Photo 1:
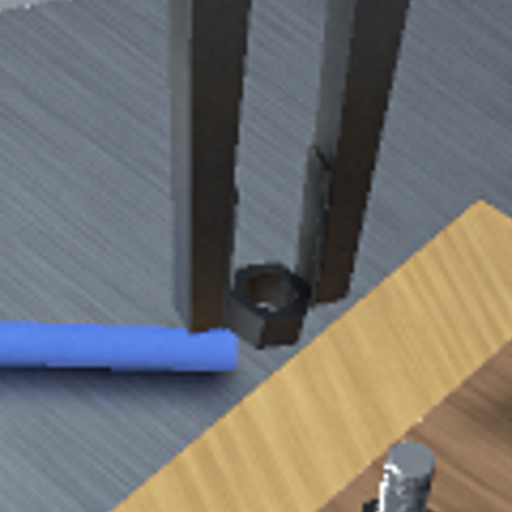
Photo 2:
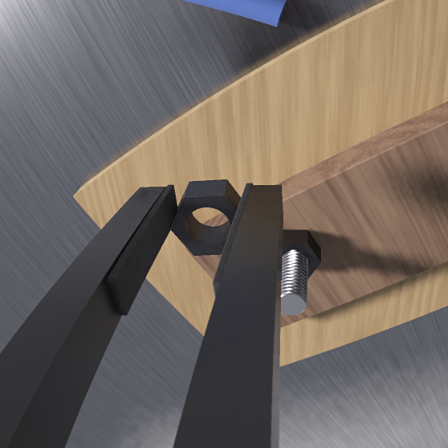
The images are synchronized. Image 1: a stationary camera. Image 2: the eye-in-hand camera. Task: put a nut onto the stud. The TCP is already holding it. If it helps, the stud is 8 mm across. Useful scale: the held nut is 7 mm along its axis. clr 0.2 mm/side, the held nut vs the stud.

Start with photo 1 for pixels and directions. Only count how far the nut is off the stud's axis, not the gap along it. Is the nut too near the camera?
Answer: No
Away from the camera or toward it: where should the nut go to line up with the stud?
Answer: Toward it
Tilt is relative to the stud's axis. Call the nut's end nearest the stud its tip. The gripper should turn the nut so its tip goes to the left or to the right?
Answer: So the tip goes to the right.
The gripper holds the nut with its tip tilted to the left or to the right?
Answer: The tip is tilted to the left.
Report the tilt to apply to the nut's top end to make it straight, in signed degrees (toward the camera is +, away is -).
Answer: +4°
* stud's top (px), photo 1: (412, 459)
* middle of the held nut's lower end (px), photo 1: (263, 321)
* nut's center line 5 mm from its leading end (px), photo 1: (269, 299)
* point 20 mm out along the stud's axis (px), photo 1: (428, 375)
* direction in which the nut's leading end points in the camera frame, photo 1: [-0.13, 0.63, 0.77]
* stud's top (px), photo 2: (290, 305)
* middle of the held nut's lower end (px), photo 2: (211, 208)
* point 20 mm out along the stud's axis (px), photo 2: (285, 370)
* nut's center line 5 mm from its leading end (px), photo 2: (209, 221)
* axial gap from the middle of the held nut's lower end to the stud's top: 4.9 mm
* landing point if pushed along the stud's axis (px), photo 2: (216, 195)
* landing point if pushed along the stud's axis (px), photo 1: (260, 341)
